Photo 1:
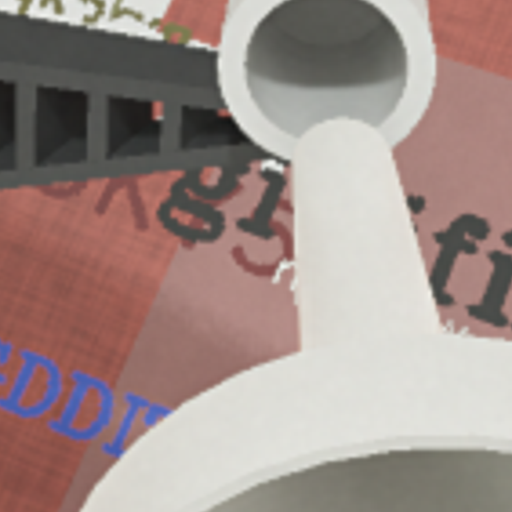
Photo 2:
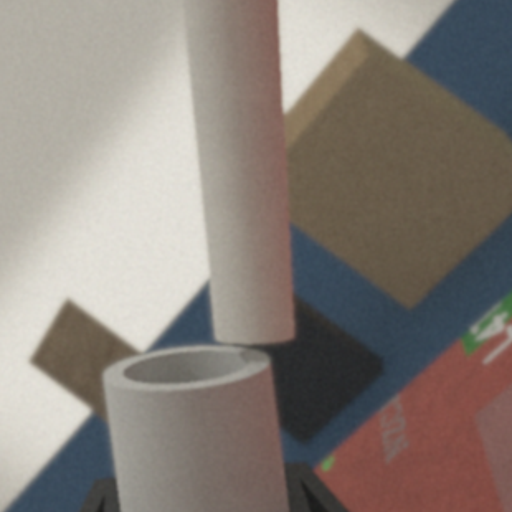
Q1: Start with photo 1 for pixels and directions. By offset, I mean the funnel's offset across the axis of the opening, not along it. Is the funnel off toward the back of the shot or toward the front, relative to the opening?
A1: Toward the back
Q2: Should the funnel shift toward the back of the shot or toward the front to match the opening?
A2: Toward the front
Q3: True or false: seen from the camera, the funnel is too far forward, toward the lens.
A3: False
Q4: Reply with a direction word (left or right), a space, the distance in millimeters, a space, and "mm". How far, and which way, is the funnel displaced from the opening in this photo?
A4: right 1.5 mm
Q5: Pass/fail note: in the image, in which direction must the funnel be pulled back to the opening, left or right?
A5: Left
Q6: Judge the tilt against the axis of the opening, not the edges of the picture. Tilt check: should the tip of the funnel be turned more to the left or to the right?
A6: right
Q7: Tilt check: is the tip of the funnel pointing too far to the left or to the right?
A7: left
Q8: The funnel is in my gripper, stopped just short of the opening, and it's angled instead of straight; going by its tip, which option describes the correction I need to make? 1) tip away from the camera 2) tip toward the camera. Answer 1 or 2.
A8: 1
